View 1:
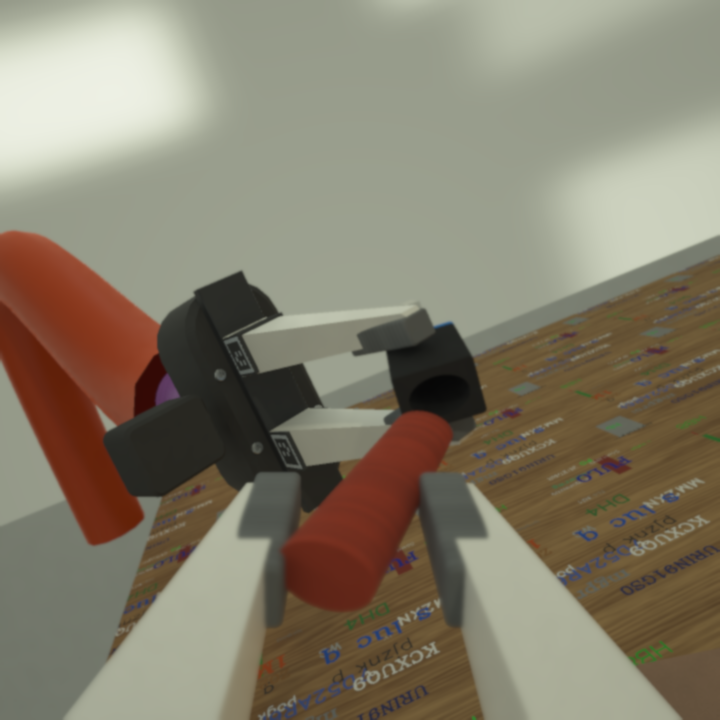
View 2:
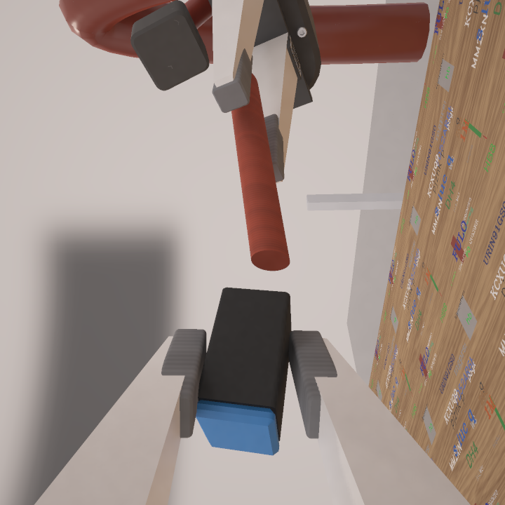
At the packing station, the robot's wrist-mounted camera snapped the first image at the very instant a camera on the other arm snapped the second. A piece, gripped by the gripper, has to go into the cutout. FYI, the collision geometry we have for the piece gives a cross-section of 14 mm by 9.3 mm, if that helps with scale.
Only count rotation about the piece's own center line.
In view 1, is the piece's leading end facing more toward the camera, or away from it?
Away
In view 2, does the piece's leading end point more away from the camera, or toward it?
Toward
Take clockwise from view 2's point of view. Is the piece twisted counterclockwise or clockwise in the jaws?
Counterclockwise
